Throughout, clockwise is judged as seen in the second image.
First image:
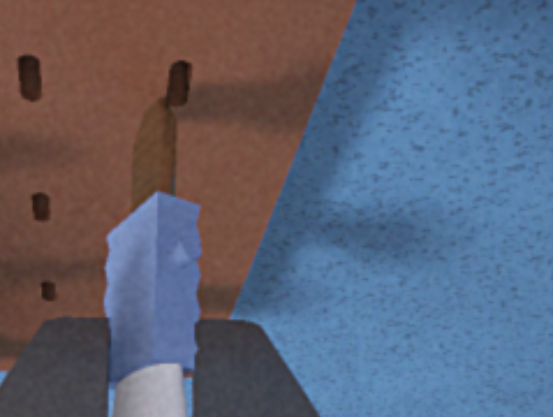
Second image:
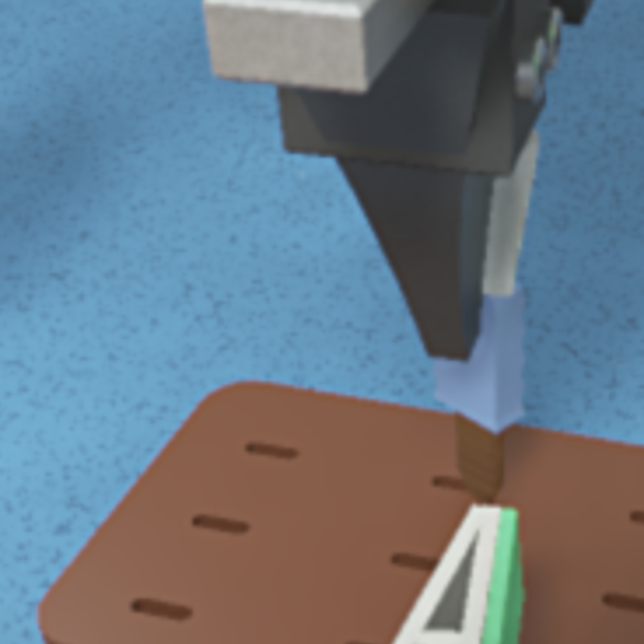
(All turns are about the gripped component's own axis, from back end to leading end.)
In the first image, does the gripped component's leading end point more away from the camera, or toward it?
Away

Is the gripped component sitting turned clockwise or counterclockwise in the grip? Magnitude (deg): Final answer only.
30.8° clockwise
